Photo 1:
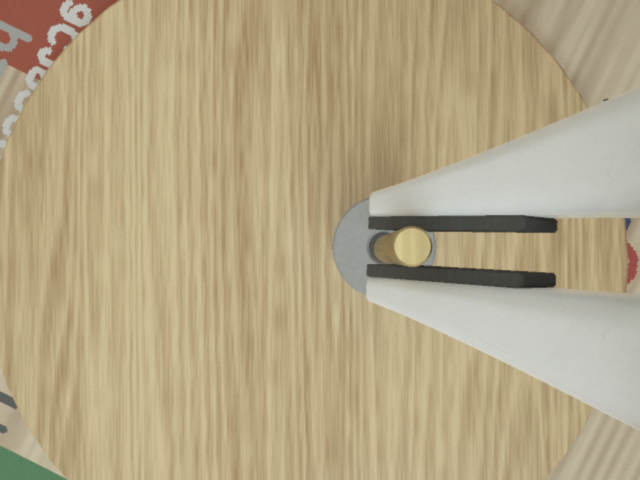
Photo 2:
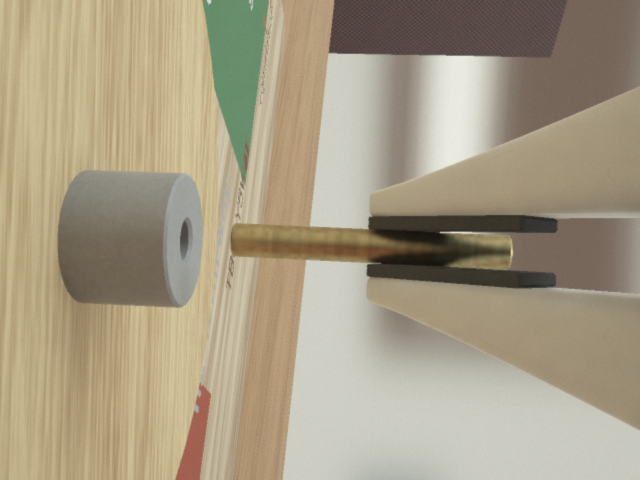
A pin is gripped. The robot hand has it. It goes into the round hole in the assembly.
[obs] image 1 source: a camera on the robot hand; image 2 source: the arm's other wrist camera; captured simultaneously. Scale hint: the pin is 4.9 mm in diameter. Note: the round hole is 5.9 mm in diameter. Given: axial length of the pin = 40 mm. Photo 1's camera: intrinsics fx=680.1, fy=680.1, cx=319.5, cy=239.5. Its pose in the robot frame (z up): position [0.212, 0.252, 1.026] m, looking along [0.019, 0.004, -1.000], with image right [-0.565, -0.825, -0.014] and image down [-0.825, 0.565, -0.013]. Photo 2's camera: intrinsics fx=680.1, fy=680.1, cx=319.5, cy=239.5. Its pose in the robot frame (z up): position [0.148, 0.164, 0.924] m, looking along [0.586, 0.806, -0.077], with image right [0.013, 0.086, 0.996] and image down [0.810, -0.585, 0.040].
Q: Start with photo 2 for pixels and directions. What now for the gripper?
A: It's lined up and straight, so push it straight in.
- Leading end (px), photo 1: (387, 248)
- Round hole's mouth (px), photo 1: (384, 246)
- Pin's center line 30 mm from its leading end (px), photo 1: (404, 247)
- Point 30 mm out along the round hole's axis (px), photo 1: (400, 246)
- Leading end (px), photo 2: (233, 239)
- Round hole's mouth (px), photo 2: (186, 240)
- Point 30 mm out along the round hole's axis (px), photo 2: (390, 248)
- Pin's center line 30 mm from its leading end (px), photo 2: (439, 249)
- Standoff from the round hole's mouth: 7.0 mm
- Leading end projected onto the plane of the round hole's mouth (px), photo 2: (186, 237)
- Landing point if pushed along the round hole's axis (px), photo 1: (384, 249)
